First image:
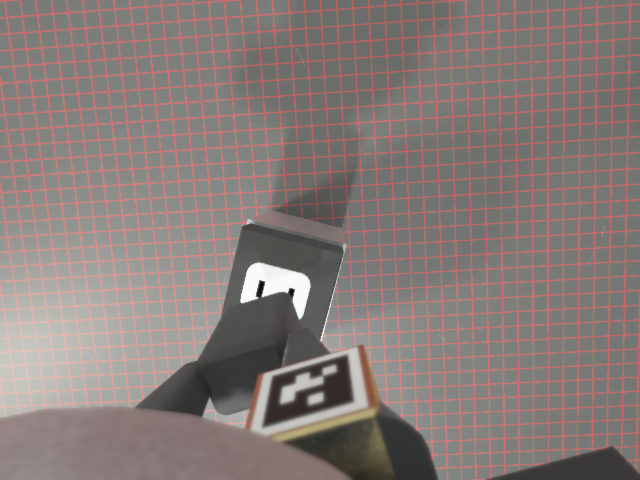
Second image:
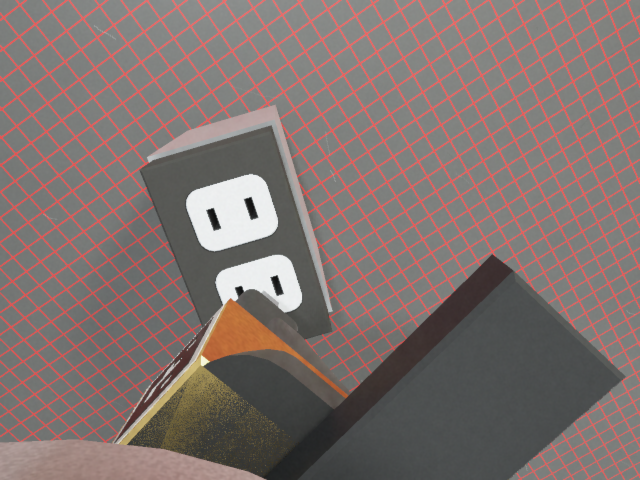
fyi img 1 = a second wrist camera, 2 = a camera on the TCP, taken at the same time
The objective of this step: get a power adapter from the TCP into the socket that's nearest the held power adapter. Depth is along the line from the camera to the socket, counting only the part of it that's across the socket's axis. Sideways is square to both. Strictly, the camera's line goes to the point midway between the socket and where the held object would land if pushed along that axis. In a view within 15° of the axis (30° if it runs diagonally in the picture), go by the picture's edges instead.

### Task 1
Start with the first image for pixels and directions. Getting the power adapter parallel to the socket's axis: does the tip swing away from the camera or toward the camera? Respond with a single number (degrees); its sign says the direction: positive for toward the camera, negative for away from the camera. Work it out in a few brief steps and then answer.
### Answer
If it were straight, the power adapter would be seen about 17° from end-on
It's seen about 23° from end-on
Its rear end leans 23 - 17 = 6° away from the camera, so its tip points toward the camera
Final answer: -6
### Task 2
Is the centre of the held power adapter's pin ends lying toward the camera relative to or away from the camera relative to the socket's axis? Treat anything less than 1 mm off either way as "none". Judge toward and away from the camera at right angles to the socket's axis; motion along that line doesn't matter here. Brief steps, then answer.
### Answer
The first image: tip at (270, 304), socket at (275, 293)
The second image: tip at (256, 312), socket at (259, 290)
Let g be the gap along the axis, d the offset away from the first image's camera, and s the offset to the right in the first image
s ≈ 0.3 mm
In the first image it looks 4.5 mm out along the axis: 0.27 g + 0.96 d = 4.5
In the second image it looks 6.6 mm out along the axis: 0.4 g - 0.91 d + 0.13 s = 6.6
Solving: g = 16.5 mm, d = 0.0 mm
Final answer: none
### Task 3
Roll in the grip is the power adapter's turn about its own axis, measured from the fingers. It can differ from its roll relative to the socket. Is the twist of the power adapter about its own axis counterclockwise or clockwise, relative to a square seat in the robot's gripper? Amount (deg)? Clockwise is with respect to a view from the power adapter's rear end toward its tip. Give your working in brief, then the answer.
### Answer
Across its tip, its midline runs from (252, 309) to (288, 298)
Square in the fingers, that would run from (252, 309) to (288, 298)
So it's rolled about 0°
Final answer: 0 degrees
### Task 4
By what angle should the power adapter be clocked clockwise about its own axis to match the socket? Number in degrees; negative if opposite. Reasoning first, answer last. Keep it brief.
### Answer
Across its tip, its midline runs from (252, 309) to (288, 298)
Matched to the socket, that would run from (251, 299) to (288, 308)
So it's rolled about 32° counterclockwise
Final answer: 32
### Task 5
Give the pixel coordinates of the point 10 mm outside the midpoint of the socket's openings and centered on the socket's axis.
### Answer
(272, 299)
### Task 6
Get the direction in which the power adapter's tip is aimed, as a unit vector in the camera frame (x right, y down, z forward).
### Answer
[0.00, -0.23, 0.97]
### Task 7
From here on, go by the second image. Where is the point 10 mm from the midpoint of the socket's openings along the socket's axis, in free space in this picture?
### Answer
(258, 303)
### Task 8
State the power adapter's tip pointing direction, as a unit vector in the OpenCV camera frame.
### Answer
[0.00, -0.23, 0.97]
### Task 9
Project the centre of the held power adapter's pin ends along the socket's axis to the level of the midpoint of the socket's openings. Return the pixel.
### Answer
(258, 290)
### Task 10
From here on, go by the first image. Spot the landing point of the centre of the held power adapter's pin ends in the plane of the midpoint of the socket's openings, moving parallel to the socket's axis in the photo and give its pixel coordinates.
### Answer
(275, 293)
